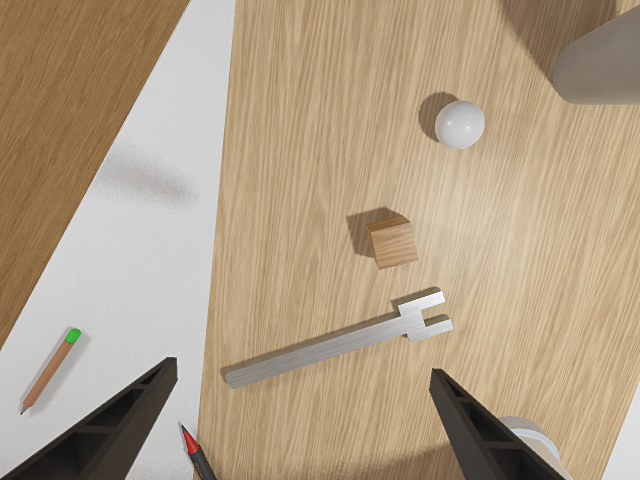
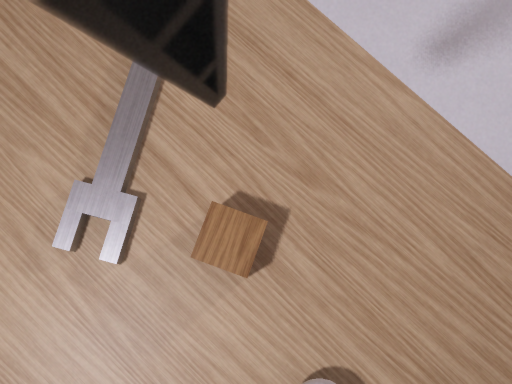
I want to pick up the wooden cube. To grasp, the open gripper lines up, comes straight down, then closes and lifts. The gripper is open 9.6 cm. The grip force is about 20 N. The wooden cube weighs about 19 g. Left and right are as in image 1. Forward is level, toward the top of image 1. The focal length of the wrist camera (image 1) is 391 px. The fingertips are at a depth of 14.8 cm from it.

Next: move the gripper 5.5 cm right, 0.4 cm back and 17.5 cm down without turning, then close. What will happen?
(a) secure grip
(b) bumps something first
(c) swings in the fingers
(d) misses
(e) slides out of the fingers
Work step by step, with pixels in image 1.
Open fingertips: (319, 253) and (436, 258)
Their height above the table: 1.7 cm
Way in: clear.
The fingers overlap it by 1.5 cm from their tips.
Width at the pads: 3.1 cm
Once gripped, the pads press on it head-on.
Weight: about 19 g
Center of mass: (391, 241), 1.3 cm horizontally from the middle of where it's gripped
The pads can hold that.
Answer: a

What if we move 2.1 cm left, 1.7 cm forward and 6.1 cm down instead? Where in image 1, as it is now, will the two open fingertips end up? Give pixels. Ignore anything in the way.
(174, 273) and (358, 281)

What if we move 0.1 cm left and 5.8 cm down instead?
(214, 306) and (397, 315)

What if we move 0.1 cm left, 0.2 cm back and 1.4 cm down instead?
(187, 354) and (418, 364)

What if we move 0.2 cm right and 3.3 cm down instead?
(207, 328) and (414, 337)
